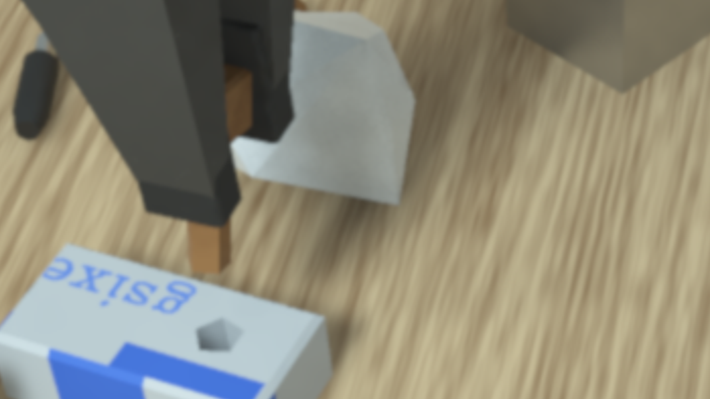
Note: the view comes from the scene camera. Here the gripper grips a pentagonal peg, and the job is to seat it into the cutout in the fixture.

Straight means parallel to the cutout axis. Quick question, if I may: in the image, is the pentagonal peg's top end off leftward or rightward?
It is off 9° rightward.
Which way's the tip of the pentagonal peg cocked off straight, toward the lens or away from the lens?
Toward
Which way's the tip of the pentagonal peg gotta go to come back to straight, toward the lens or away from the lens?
Away
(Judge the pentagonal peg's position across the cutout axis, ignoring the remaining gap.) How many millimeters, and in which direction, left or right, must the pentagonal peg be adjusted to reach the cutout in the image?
0.9 mm, left
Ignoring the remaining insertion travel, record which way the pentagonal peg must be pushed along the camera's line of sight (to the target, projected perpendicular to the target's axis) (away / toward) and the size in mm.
Toward, 2.5 mm
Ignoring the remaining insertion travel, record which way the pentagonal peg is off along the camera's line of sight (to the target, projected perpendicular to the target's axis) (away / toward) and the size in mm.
Away, 2.5 mm
